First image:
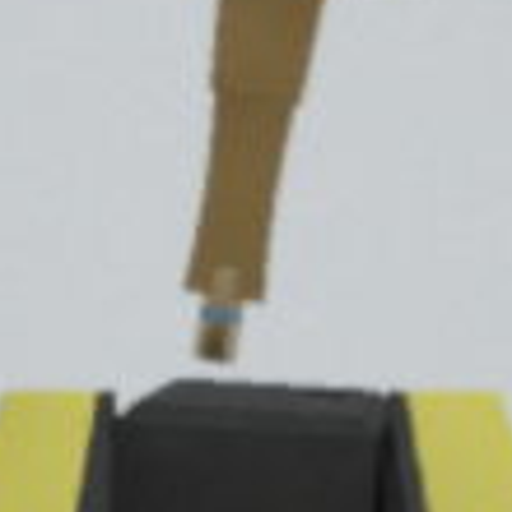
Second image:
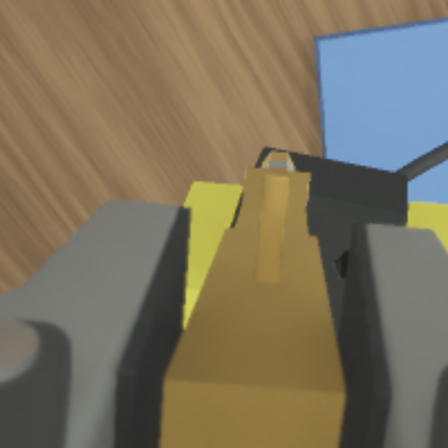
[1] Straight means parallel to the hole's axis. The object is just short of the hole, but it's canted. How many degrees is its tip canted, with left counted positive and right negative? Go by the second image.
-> +6°
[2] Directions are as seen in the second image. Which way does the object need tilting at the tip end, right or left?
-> Right
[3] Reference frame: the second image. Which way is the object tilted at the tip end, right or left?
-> Left
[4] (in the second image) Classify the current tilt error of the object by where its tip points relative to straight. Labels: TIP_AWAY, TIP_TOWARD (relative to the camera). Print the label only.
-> TIP_AWAY
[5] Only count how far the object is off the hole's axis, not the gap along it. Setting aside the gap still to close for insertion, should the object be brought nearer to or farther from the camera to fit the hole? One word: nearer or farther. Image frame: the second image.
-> farther
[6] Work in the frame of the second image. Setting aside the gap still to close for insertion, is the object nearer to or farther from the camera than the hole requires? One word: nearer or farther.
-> nearer
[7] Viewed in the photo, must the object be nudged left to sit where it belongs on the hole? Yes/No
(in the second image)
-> No
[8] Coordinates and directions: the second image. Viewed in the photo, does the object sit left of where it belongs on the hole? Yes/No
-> Yes
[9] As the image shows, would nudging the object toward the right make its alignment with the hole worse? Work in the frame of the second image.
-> No
